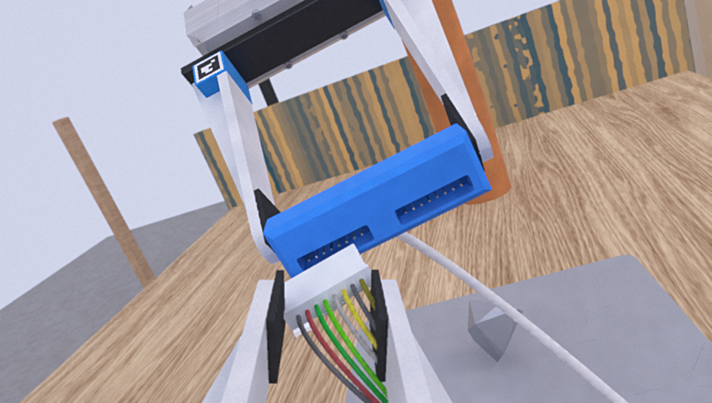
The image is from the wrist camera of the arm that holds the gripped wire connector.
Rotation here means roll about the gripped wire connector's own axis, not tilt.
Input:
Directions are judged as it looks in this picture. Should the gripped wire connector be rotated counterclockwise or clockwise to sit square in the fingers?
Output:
Clockwise
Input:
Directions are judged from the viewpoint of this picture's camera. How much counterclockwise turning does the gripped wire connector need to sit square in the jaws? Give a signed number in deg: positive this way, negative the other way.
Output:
-28.9
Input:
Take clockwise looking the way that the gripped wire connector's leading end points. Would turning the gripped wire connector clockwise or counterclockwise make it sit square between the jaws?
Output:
Clockwise
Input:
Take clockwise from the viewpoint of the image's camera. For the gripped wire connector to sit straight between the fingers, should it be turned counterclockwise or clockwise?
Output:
Clockwise
